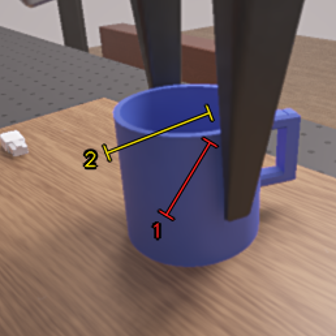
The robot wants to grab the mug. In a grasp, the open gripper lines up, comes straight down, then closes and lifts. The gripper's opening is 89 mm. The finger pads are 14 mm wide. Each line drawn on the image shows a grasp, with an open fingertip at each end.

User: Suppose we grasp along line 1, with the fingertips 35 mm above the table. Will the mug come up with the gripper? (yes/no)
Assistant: yes
